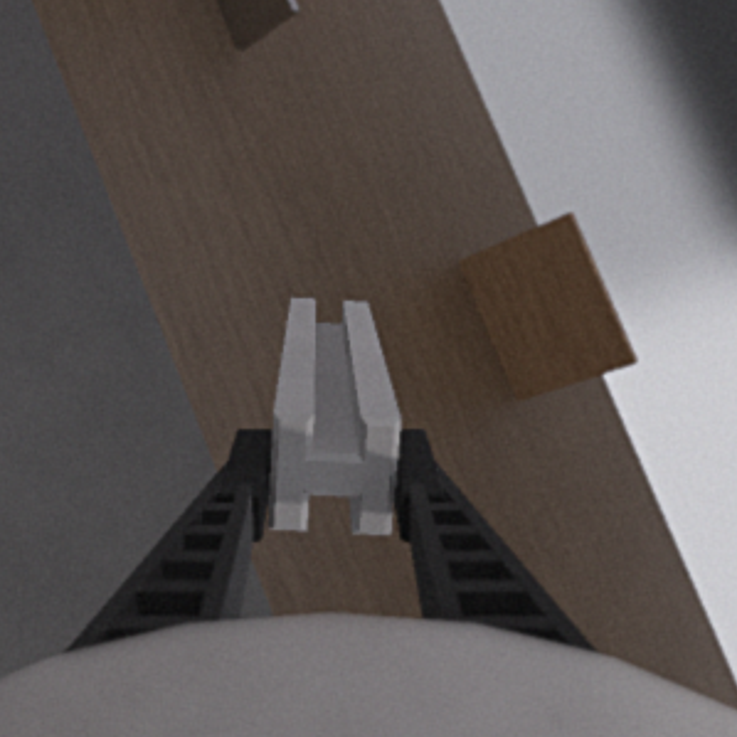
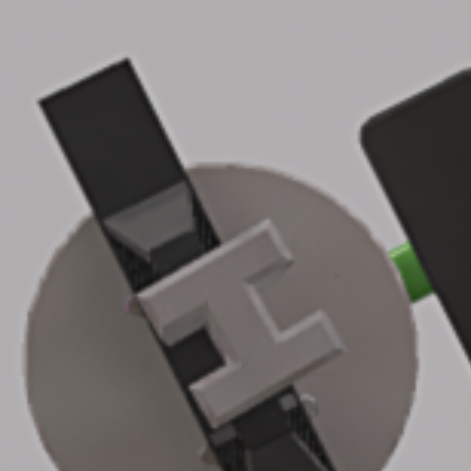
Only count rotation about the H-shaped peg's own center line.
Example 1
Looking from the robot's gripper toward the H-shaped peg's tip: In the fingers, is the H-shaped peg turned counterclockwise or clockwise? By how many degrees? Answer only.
clockwise, 4°

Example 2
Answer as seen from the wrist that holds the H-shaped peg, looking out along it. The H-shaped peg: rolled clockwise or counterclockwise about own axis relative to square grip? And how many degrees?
clockwise, 4°

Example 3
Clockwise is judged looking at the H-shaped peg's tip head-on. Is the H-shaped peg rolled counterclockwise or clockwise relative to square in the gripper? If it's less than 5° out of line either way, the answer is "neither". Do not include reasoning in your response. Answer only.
neither
